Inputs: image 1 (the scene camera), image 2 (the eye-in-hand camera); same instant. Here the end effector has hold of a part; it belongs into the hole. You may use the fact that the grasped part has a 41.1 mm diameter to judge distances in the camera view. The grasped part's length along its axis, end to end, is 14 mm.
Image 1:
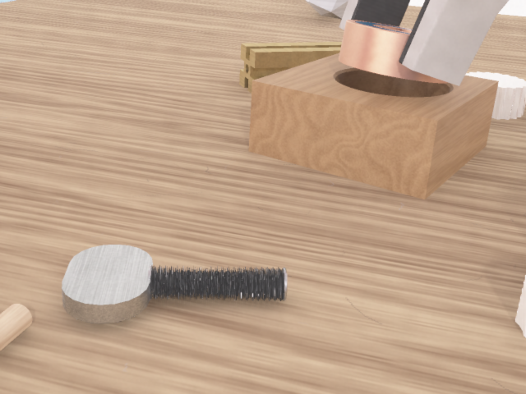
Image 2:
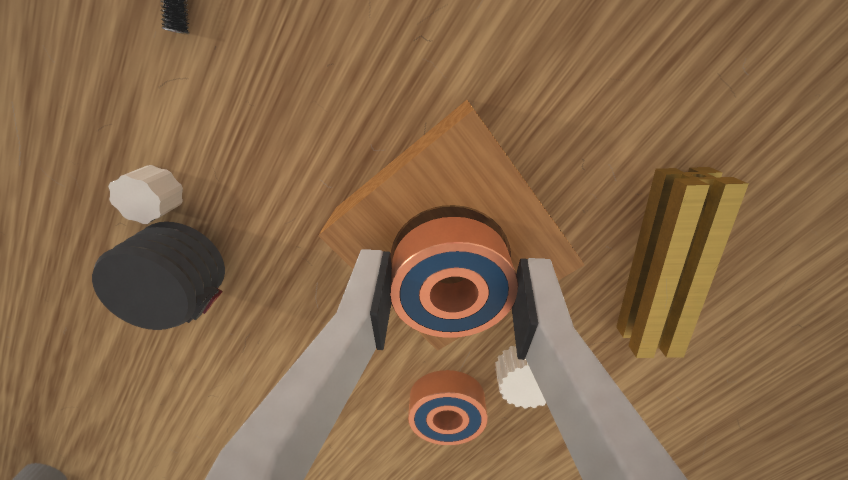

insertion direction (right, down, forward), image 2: [0.03, -0.46, 0.89]
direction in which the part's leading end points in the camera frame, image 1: [-0.17, 0.94, 0.31]
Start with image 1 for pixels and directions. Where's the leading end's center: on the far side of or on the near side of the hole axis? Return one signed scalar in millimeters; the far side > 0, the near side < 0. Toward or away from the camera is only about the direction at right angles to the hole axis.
0
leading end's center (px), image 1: [394, 70]
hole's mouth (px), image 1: [392, 80]
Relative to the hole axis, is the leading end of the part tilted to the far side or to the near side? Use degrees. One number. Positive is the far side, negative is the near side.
-6.1
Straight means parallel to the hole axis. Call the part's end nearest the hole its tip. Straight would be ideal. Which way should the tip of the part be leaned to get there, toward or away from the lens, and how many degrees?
Away from the lens, 6.1°
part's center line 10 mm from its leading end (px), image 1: [400, 42]
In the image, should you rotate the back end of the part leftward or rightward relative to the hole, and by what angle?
Leftward, 5.1°
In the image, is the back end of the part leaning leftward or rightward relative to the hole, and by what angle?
Rightward, 5.1°
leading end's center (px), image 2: [450, 266]
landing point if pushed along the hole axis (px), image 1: [392, 81]
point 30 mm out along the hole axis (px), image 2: [453, 313]
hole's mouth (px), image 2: [450, 261]
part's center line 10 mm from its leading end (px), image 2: [452, 285]
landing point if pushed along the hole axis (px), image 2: [450, 261]
